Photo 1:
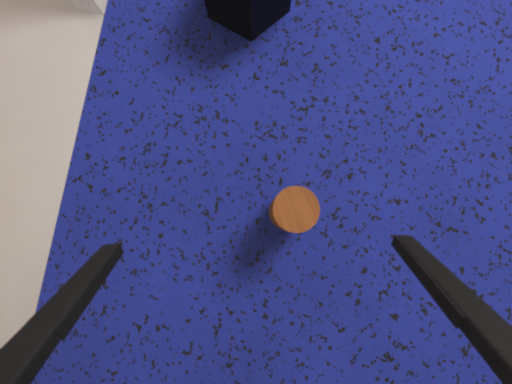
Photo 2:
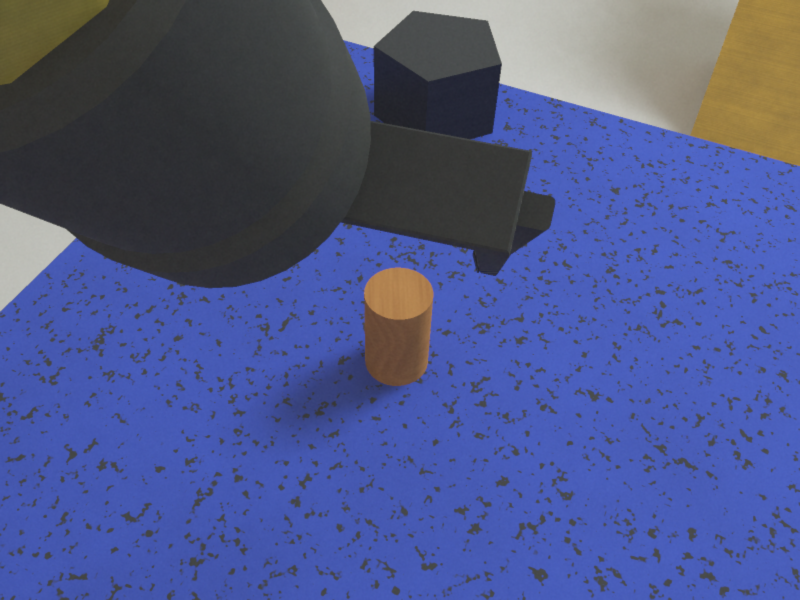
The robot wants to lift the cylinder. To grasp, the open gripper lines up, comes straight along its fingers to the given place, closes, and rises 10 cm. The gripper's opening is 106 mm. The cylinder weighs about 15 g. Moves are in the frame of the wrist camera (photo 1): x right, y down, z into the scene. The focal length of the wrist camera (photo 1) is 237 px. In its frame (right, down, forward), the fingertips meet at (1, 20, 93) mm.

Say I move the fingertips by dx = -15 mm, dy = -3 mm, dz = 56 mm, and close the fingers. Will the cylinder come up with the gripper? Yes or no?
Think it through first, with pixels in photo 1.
Open fingertips: (148, 222) and (317, 217)
Their height above the table: 27 mm
Way in: clear.
The fingers overlap it by 18 mm from their tips.
They only catch its edge, so the first finger pushes it aside.
Answer: No
